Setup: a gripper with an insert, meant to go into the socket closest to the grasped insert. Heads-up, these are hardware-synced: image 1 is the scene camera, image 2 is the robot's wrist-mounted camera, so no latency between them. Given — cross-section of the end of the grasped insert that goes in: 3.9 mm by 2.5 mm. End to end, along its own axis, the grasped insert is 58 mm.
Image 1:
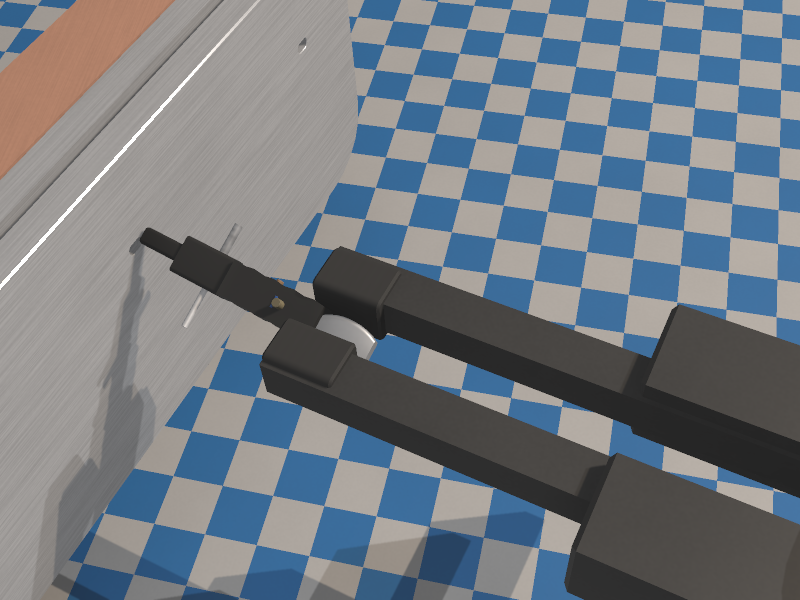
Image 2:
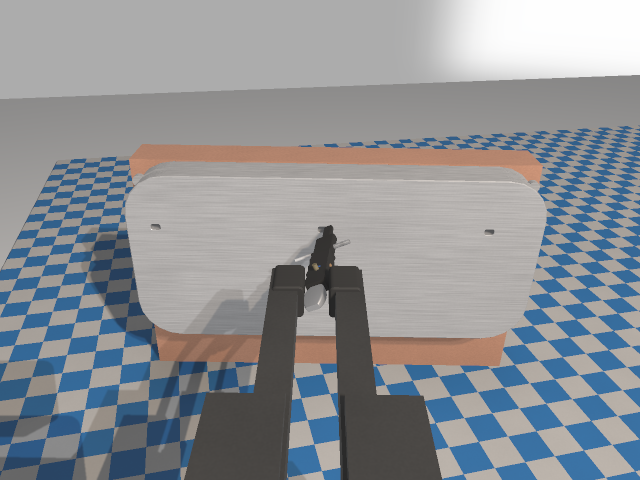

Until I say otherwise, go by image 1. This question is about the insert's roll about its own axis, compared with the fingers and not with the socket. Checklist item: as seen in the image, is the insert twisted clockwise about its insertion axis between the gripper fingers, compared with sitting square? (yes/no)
No

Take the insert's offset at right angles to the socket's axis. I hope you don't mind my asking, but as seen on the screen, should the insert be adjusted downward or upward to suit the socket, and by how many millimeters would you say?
Downward, 3.0 mm

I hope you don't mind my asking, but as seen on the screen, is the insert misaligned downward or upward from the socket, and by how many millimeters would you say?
Upward, 3.0 mm

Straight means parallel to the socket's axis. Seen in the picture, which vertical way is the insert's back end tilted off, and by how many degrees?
Down, 5.6°

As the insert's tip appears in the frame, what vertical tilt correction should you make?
Tip tilted down

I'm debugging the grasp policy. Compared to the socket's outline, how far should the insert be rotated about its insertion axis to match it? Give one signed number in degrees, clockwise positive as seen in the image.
25.8°

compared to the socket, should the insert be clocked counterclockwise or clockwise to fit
clockwise

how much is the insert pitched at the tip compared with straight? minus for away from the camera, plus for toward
-2.2°

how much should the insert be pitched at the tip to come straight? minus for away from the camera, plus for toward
+2.2°

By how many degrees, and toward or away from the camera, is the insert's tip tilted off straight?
2.2 degrees, away from the camera.
